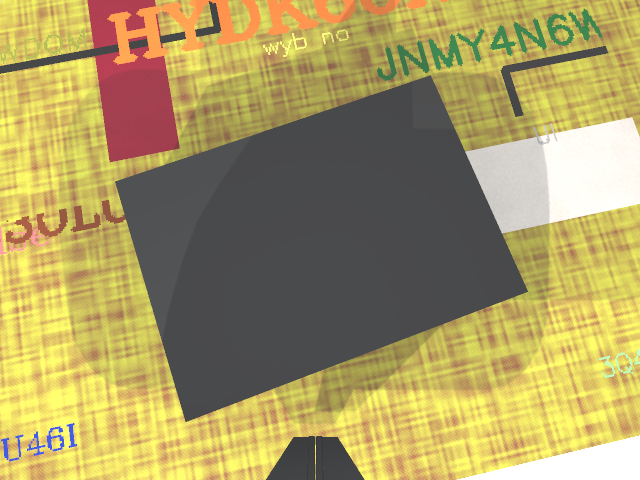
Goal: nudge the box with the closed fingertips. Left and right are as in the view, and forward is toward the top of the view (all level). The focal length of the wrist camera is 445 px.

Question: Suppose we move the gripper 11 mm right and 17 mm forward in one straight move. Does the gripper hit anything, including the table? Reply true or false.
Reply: false
